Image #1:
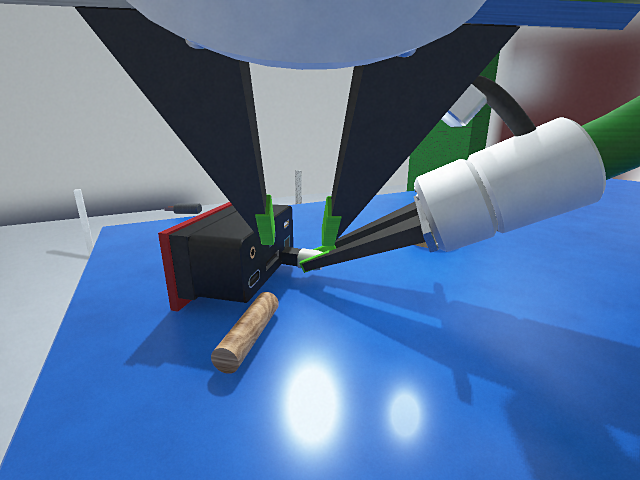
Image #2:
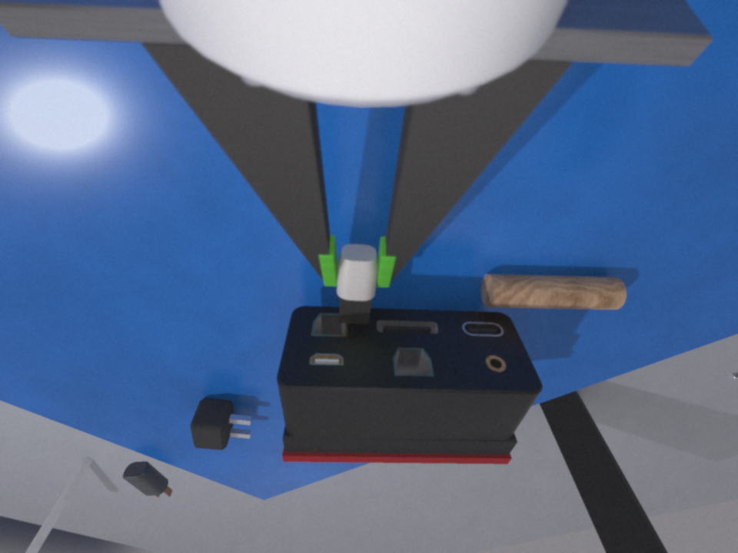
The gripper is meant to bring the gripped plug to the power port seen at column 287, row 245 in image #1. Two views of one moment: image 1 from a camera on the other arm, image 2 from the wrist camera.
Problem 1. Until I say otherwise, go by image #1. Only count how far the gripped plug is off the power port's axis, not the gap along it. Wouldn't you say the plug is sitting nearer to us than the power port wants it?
Yes
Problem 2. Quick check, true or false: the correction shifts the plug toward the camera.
False
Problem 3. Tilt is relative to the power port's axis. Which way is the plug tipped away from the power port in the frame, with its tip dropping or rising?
rising
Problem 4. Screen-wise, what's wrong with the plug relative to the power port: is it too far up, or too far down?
It's too far down on the screen.
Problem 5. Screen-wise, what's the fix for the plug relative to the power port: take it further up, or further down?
Take it further up on the screen.
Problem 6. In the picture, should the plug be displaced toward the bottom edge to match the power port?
No
